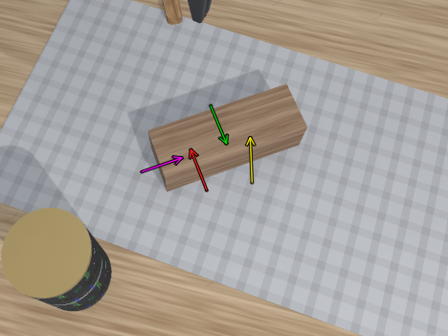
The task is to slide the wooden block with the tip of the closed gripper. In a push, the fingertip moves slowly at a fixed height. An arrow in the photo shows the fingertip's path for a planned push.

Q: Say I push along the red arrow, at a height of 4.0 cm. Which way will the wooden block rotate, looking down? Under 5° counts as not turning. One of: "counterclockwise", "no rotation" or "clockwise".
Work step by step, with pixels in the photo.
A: The push goes from (206, 190) to (190, 149).
In the photo, it goes mostly up.
The center of mass is at (226, 138). Projected to the push's height, it's at (227, 131).
The push's line passes left of the center of mass.
Pushing up, left of the center of mass, turns it clockwise.
Answer: clockwise
